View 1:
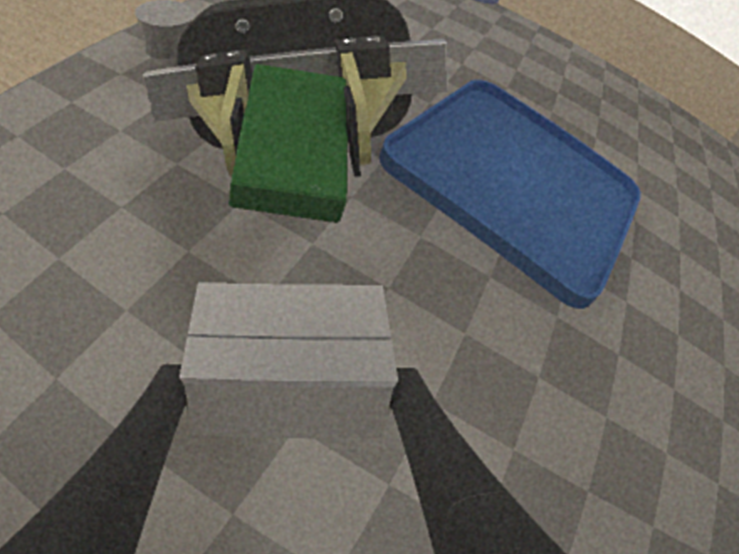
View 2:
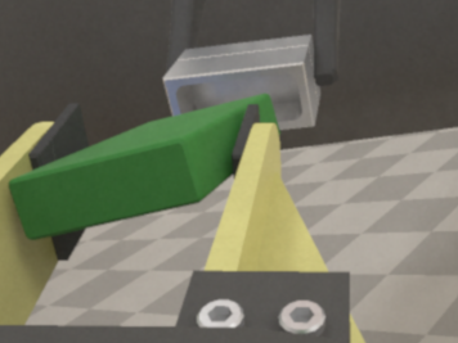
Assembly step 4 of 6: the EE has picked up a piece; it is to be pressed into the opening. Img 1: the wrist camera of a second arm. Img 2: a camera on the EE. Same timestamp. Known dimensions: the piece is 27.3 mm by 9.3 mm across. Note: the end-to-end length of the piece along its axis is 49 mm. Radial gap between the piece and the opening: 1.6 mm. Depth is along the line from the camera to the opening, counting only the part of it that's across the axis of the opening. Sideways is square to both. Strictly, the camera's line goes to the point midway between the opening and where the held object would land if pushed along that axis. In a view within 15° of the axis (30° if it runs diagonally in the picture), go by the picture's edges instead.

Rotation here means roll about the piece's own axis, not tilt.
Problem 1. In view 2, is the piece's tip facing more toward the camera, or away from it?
away
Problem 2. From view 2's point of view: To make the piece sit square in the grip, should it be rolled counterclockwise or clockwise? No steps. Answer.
clockwise
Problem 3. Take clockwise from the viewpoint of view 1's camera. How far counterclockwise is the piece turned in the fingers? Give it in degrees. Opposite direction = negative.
-15
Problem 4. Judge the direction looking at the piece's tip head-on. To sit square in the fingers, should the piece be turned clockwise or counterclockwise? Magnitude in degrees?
counterclockwise, 15°
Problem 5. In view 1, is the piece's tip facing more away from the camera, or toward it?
toward
